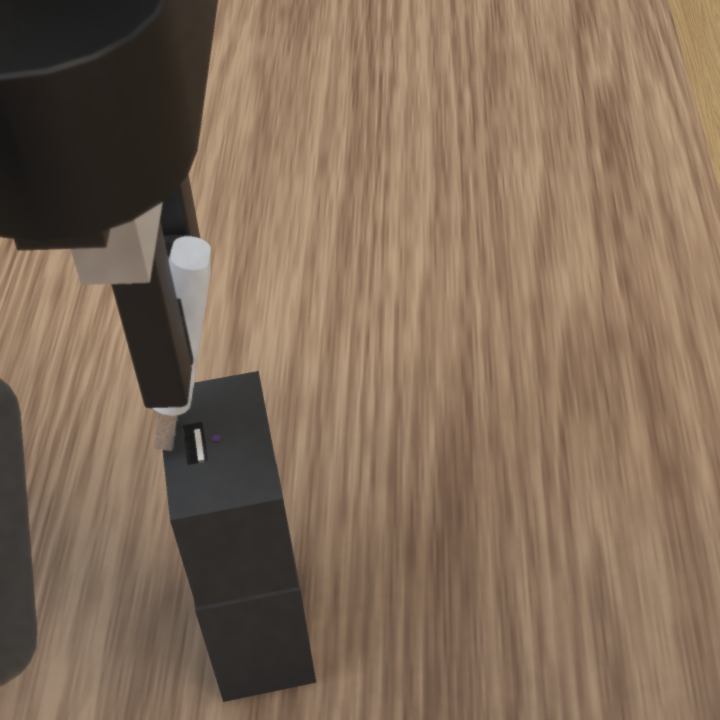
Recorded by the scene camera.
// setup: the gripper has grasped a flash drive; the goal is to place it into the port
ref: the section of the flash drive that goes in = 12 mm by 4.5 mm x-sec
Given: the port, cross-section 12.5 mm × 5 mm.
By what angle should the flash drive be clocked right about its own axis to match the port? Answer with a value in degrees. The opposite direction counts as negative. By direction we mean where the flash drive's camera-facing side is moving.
+11
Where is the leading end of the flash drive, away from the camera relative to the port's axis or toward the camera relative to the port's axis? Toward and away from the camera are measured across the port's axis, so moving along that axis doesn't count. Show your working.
Leading end at [165, 433], port at [194, 443]
Gap along the axis ≈ 2.9 mm
Pushed straight in, it lands at [168, 441]
Its miss has a component of 8.6 px away from the camera
Scale that way ≈ 3.19 px/mm
Offset = 8.6 / 3.19 = 2.7 mm
Answer: Away
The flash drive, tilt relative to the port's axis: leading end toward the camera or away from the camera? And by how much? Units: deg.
6 deg toward
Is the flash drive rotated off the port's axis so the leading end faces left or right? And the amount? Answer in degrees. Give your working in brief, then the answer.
Leading end at [165, 433]
50 mm back along its center line: [189, 260]
If it were straight, that would be at [123, 284]
The difference has a component of 70.6 px right
At about 4.79 px/mm, that's 70.6 / 4.79 = 14.7 mm
Its back end leans asin(14.7 / 50) = 17° that way, so its leading end points left
Answer: 17 deg left
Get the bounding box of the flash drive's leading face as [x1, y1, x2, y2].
[153, 416, 177, 451]
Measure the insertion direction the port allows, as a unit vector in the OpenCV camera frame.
[0.05, 0.67, 0.74]
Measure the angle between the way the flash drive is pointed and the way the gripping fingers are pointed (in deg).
17
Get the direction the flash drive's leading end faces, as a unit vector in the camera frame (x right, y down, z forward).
[-0.20, 0.78, 0.59]
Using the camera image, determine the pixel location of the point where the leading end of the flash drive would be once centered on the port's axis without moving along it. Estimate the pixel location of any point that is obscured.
[192, 435]
